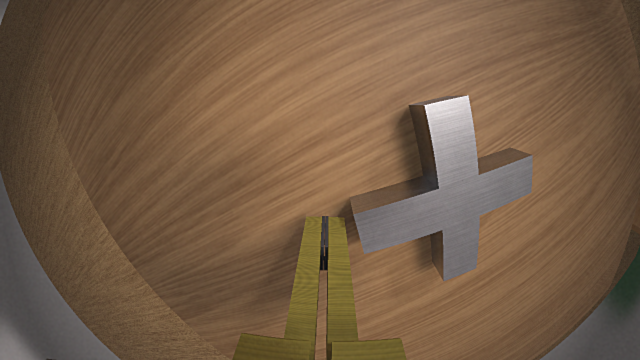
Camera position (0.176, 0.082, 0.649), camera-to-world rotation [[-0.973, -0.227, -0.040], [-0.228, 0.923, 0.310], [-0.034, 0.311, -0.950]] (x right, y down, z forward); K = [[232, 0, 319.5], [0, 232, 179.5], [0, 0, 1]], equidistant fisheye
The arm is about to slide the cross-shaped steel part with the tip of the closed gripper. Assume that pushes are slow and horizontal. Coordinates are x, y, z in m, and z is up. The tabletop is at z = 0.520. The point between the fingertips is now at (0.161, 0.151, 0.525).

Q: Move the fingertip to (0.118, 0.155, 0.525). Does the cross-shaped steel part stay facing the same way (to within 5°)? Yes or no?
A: No
